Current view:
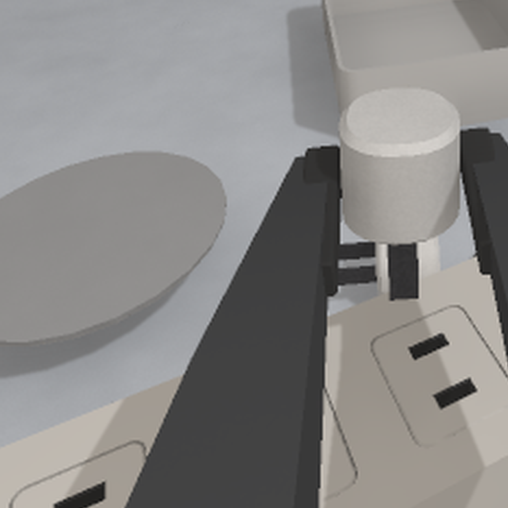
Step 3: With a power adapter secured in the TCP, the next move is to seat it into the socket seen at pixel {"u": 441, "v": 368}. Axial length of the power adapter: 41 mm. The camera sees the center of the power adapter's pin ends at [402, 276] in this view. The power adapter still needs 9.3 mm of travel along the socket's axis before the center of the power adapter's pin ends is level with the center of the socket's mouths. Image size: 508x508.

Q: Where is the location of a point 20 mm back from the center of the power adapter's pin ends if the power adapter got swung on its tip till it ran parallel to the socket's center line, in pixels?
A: [397, 200]
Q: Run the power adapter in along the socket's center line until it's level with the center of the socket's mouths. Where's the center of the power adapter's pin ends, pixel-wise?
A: [404, 310]
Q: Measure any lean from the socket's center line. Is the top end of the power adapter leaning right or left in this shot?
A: Right.
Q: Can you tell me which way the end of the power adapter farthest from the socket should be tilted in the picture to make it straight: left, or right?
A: Left
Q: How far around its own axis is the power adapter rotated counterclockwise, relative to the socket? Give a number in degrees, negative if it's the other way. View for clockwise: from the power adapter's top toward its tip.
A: -20
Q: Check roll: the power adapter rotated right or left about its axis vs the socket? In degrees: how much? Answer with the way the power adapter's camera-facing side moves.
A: 20° left
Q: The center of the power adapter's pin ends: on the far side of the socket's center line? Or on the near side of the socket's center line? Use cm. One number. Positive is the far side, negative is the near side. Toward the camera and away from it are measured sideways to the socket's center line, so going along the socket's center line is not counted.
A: 1.62
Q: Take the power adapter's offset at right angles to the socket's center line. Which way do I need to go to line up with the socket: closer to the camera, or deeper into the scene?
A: Closer to the camera.
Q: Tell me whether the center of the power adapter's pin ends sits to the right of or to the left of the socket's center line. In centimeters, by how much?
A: 0.73 cm left
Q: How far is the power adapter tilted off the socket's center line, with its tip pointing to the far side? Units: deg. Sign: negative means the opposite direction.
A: -1
